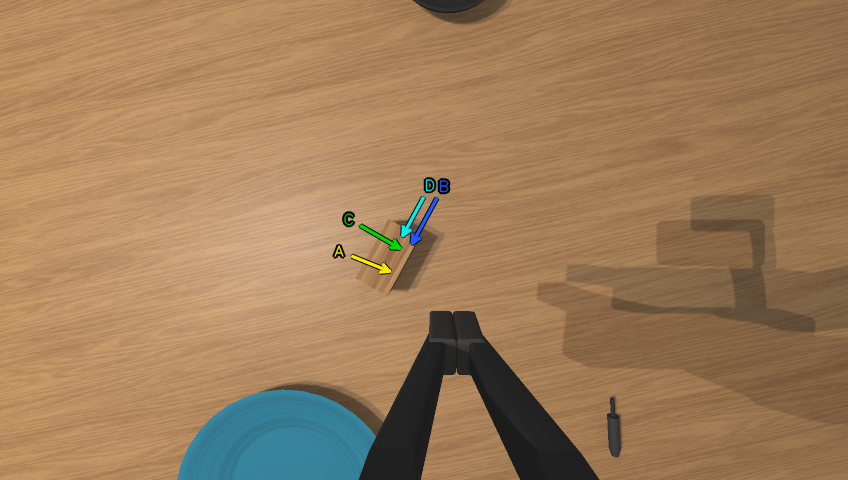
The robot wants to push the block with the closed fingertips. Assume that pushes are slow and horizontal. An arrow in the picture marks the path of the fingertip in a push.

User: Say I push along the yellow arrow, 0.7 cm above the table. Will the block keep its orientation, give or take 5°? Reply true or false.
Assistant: false
